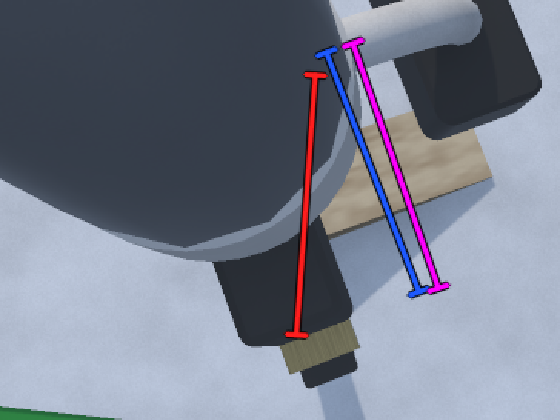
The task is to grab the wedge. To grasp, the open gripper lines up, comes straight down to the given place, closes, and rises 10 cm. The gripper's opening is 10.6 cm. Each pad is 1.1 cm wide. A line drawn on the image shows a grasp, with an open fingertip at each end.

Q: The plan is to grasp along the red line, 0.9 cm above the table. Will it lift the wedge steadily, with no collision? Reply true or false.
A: false
